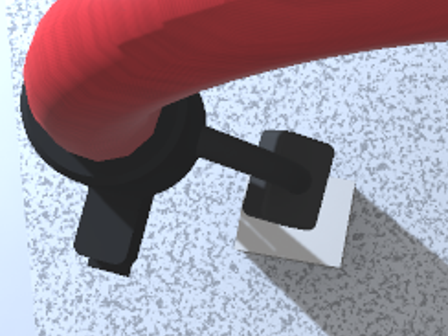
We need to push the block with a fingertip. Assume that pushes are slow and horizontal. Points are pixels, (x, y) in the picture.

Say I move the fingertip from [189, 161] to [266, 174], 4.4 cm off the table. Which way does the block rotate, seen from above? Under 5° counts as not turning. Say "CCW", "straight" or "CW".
CW

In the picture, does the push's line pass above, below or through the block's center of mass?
Above it

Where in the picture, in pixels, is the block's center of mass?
[297, 218]

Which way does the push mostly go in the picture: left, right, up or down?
right
